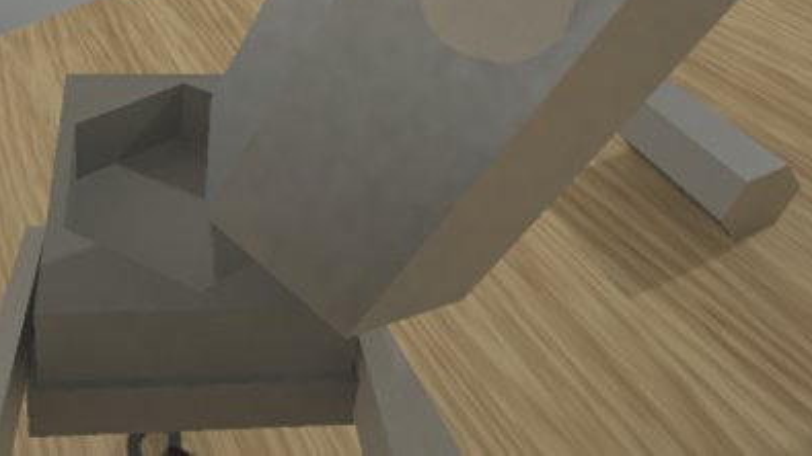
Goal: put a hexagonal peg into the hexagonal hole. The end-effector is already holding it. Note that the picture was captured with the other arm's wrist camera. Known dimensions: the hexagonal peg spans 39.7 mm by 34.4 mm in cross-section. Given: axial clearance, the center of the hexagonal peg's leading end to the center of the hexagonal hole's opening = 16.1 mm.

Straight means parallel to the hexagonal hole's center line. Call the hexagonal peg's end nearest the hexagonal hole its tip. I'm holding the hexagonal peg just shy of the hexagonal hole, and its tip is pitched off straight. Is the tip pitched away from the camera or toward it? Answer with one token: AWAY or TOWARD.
AWAY
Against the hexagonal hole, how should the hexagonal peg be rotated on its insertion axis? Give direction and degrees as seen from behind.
Anticlockwise 7°
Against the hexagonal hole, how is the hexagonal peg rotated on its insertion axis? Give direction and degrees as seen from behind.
Clockwise 7°
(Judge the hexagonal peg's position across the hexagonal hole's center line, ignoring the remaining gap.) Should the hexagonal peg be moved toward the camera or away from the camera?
away from the camera
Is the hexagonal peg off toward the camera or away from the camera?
toward the camera
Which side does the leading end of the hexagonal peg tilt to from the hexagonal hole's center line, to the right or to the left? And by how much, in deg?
left, 19 degrees
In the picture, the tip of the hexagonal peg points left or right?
left
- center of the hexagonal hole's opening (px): (190, 170)
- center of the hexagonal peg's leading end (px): (329, 192)
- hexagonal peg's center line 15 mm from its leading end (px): (383, 114)
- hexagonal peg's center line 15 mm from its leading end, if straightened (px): (343, 101)
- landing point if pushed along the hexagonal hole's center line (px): (315, 278)
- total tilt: 19 degrees
